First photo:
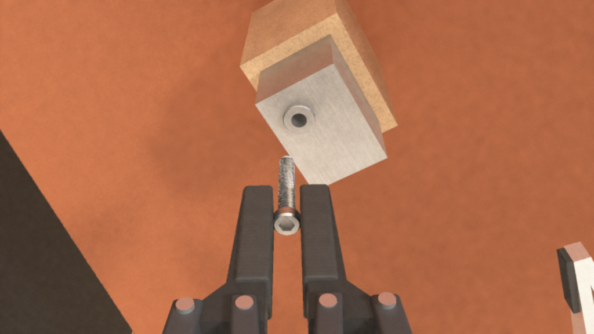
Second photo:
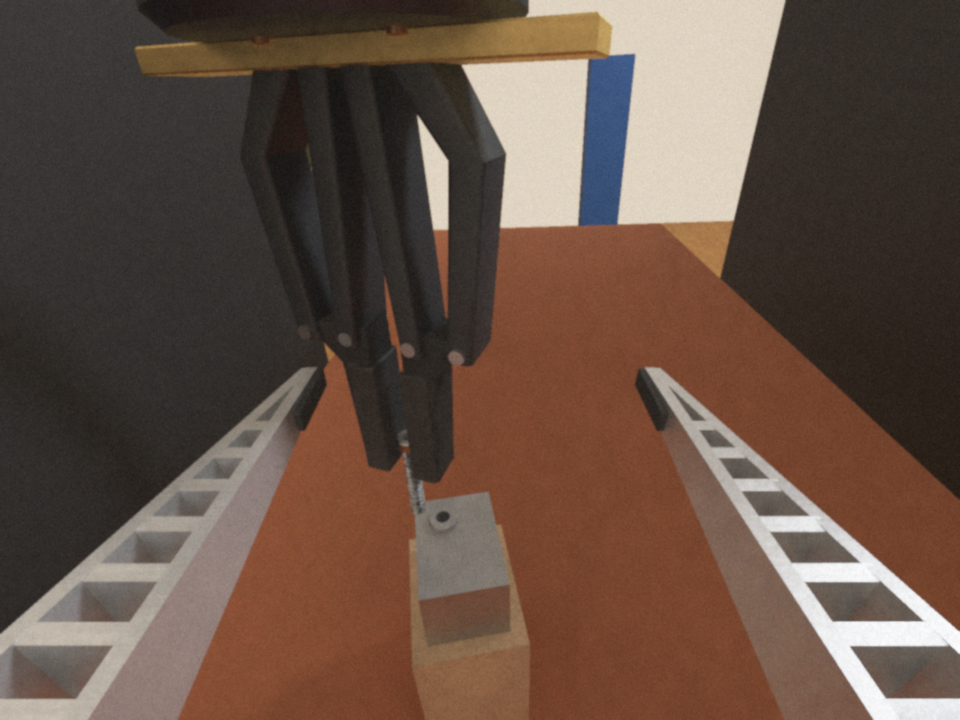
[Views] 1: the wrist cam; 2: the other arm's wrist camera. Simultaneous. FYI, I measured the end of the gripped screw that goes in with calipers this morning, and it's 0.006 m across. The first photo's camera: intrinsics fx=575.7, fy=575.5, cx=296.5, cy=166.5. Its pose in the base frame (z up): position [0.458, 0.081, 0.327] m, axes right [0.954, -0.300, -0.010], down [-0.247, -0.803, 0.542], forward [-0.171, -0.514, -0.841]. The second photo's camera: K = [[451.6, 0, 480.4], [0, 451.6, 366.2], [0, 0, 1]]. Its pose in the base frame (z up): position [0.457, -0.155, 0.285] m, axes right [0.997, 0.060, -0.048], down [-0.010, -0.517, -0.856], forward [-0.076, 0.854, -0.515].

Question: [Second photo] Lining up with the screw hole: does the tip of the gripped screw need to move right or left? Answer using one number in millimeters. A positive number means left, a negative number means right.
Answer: -9.5
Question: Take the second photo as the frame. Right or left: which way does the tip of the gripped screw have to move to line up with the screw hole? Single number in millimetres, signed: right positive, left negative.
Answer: 9.5
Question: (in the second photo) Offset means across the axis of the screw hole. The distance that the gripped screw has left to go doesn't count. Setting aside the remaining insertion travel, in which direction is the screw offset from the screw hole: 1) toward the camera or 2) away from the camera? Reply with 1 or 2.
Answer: 1
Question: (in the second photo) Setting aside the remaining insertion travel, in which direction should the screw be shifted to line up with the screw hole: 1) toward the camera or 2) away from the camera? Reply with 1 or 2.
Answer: 2
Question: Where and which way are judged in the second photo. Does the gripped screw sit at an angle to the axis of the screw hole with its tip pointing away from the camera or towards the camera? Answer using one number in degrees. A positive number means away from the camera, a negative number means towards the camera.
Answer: 1
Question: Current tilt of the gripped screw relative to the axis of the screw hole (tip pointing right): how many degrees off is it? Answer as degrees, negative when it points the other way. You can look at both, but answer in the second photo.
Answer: -1
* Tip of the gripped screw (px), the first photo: [286, 161]
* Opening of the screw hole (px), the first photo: [299, 120]
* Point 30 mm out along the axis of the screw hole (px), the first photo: [298, 161]
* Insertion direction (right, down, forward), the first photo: [0.01, -0.54, 0.84]
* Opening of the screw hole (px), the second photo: [442, 516]
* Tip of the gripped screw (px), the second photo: [418, 509]
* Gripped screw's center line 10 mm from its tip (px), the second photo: [416, 492]
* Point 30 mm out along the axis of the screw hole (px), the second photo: [436, 466]
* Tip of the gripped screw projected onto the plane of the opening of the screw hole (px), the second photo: [422, 532]
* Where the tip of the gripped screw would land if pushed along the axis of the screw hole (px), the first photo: [287, 143]
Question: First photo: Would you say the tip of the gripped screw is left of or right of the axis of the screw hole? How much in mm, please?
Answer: 4.3 mm left
